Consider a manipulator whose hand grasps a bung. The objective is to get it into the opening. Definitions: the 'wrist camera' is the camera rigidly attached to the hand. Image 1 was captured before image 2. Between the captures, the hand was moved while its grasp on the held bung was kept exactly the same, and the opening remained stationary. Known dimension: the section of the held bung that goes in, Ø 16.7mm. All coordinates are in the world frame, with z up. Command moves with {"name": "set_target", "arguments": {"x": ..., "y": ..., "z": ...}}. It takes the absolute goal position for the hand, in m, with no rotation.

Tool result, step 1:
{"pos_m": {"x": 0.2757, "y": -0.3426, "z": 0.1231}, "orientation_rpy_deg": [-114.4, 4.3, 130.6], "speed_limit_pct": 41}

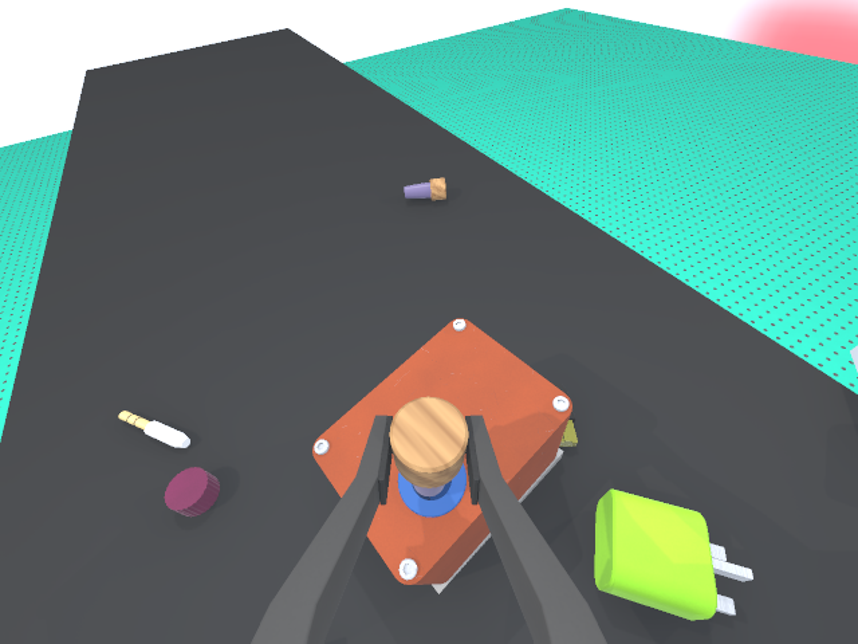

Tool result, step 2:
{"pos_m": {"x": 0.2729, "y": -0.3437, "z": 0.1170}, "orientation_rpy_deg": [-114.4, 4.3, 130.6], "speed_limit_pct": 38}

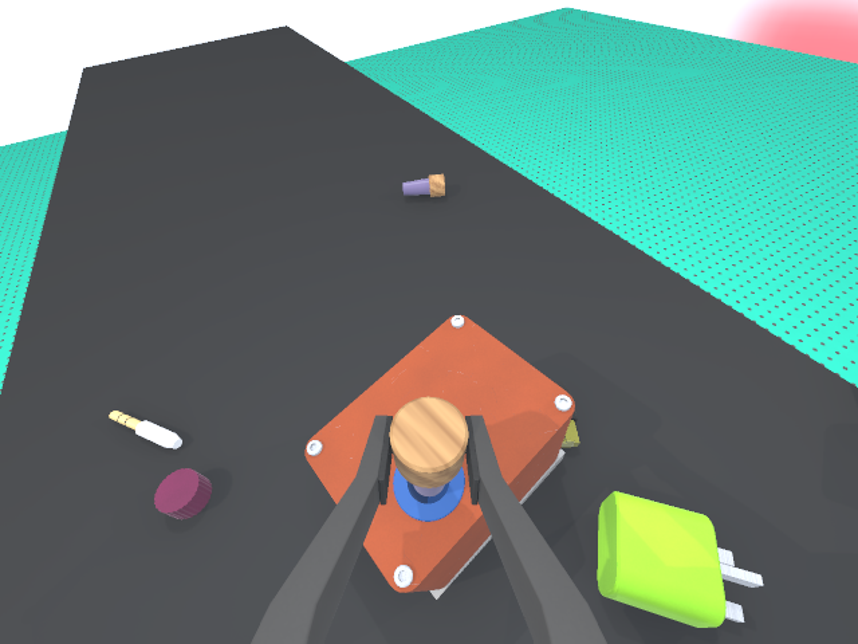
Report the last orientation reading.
[-114.4, 4.3, 130.6]

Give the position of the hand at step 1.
{"x": 0.2757, "y": -0.3426, "z": 0.1231}

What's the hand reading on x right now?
0.2729

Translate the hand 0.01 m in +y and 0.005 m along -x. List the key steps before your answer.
Now at {"x": 0.2729, "y": -0.3437, "z": 0.1170}
Move by {"x": -0.0050, "y": 0.0100, "z": 0.0000}
x: 0.2729 - 0.0050 = 0.2679
y: -0.3437 + 0.0100 = -0.3337
z: 0.1170 + 0.0000 = 0.1170
Answer: {"name": "set_target", "arguments": {"x": 0.2679, "y": -0.3337, "z": 0.1170}}
